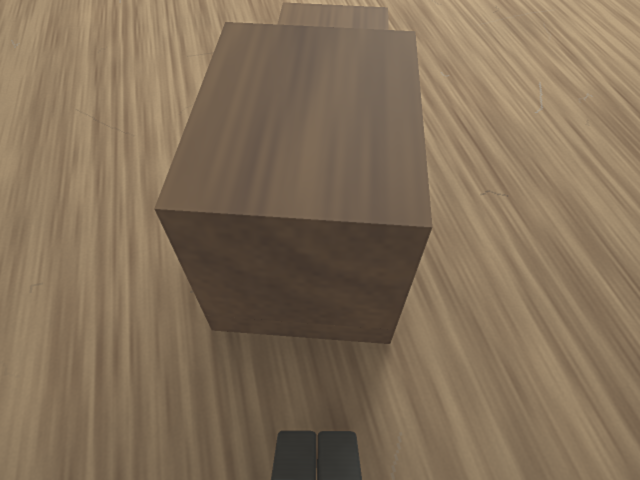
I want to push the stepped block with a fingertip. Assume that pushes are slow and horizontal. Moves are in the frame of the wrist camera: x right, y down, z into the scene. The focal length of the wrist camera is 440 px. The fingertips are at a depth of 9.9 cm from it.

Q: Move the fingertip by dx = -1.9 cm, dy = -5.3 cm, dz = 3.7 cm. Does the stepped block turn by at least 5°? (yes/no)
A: yes

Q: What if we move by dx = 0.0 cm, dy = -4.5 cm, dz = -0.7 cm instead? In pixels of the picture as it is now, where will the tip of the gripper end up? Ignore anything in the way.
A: [316, 257]

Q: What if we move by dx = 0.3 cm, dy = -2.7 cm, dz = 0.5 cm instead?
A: [328, 330]
